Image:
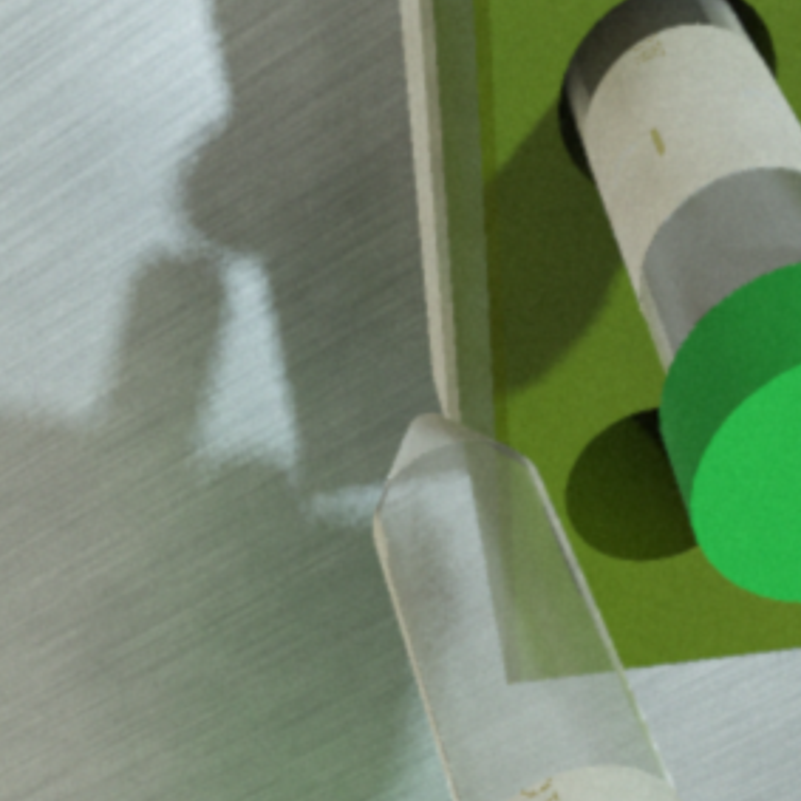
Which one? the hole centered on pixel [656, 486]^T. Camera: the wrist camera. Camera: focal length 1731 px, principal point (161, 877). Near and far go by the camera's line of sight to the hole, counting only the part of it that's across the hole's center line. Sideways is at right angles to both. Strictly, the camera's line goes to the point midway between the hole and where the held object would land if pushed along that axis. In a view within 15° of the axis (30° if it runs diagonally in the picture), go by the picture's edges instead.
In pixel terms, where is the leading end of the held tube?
(427, 430)

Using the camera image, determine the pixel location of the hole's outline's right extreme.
(748, 460)

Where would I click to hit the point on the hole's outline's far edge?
(670, 557)

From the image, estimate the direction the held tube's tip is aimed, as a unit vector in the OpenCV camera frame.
[-0.09, -0.72, 0.69]

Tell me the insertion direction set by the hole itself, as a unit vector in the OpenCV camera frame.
[0.03, -0.71, 0.70]

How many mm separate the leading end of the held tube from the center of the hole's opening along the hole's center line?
10.4 mm

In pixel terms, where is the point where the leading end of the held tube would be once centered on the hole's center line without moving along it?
(675, 546)

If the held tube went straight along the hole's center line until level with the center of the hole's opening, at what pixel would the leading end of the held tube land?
(418, 372)

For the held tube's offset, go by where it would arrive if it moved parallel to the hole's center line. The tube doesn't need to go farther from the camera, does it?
Yes, it does.

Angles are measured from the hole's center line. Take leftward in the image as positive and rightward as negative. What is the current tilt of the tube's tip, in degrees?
6.0°

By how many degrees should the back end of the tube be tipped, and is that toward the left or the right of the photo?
6.0°, toward the left.

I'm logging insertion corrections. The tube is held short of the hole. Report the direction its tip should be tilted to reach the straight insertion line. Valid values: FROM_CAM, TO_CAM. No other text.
FROM_CAM
